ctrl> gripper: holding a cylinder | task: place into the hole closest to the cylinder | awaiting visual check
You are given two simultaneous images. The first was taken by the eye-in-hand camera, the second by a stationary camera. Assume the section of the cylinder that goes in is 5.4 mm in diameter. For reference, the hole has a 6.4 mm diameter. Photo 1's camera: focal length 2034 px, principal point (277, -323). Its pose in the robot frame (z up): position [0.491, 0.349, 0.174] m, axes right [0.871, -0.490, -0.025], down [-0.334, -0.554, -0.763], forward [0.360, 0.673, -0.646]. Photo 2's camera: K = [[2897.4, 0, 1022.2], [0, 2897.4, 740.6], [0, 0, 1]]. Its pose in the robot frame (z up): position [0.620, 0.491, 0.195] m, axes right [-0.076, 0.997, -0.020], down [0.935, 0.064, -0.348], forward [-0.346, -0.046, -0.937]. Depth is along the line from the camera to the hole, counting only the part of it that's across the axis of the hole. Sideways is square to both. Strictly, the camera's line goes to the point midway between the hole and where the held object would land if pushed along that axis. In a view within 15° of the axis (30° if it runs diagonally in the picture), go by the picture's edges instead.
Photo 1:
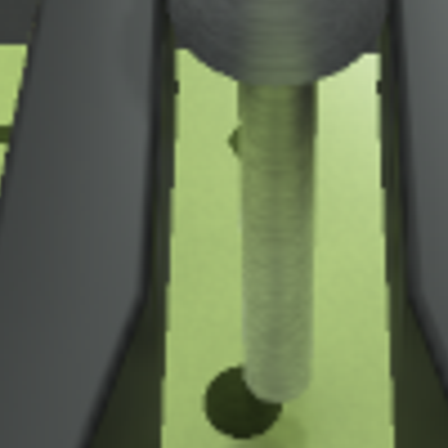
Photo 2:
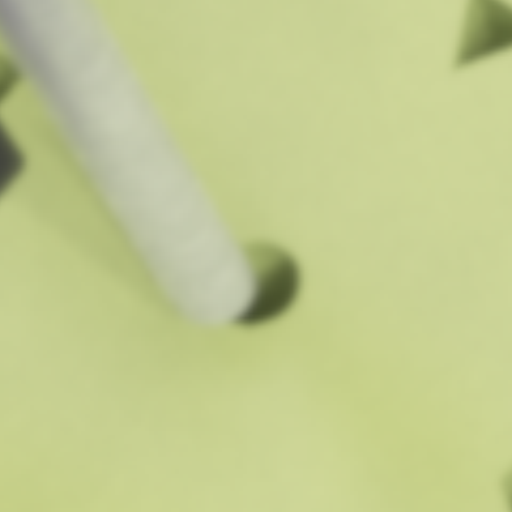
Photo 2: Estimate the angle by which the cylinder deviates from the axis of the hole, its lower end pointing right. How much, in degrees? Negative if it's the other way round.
1
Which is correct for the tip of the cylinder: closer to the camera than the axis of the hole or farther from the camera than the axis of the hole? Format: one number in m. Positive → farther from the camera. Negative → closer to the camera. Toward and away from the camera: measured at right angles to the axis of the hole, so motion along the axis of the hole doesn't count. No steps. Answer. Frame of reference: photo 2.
-0.0015
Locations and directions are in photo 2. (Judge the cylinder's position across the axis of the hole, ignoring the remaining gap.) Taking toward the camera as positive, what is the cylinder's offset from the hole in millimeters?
1.5 mm
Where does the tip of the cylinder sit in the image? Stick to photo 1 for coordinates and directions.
(277, 371)
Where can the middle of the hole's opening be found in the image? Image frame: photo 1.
(243, 401)
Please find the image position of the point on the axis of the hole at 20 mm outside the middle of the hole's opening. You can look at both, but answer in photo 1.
(233, 257)
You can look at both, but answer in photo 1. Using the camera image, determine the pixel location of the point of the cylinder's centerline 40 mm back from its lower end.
(277, 44)
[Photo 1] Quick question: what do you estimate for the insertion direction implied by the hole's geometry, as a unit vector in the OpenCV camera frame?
[0.03, 0.76, 0.65]
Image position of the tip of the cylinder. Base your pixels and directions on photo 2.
(213, 287)
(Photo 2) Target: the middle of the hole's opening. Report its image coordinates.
(253, 283)
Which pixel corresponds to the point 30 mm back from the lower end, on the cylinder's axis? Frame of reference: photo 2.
(52, 30)
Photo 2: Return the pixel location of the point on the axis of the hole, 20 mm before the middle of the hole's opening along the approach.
(164, 119)
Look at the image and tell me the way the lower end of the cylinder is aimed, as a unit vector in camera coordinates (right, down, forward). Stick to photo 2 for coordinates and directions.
[0.03, 0.33, 0.94]
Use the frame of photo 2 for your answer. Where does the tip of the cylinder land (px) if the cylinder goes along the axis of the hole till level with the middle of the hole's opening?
(229, 317)
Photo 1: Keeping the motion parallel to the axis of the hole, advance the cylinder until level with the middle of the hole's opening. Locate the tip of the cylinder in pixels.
(279, 398)
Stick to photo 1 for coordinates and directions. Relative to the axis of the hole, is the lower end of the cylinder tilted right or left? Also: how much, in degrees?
Left, 1°
